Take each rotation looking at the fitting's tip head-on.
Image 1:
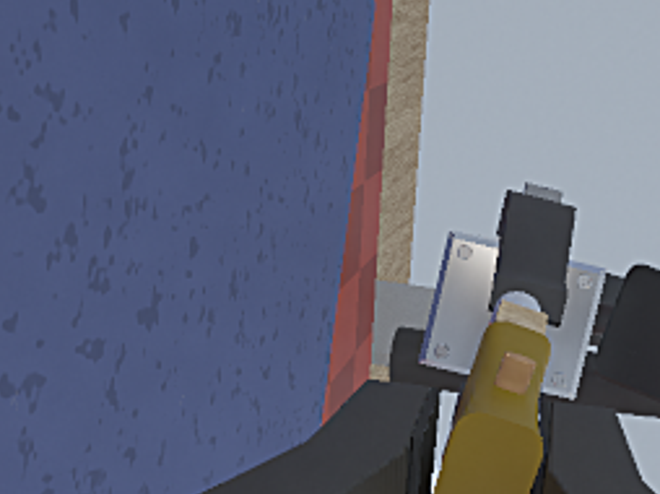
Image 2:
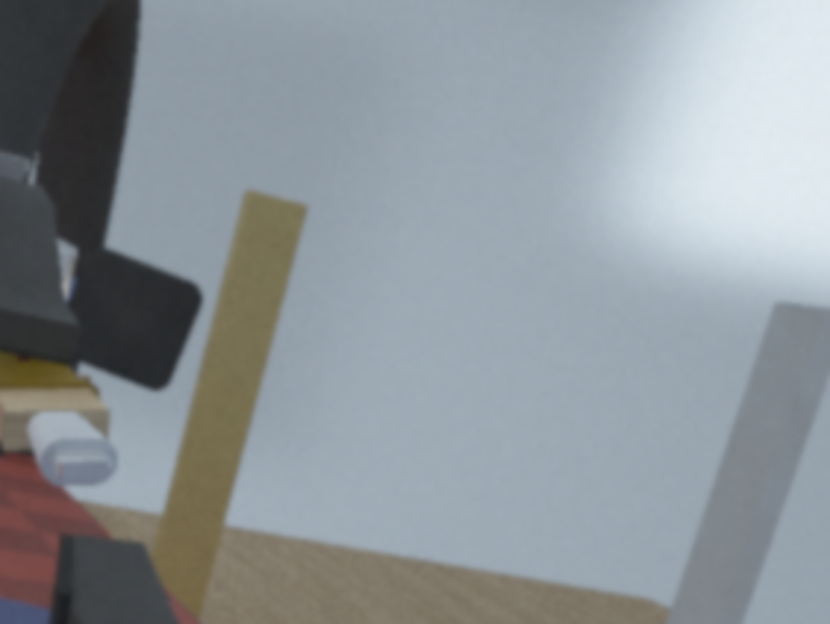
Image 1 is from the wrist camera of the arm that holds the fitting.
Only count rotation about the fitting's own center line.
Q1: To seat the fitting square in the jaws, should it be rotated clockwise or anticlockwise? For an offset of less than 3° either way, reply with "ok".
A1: Clockwise
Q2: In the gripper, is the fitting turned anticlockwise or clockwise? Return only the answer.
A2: Anticlockwise
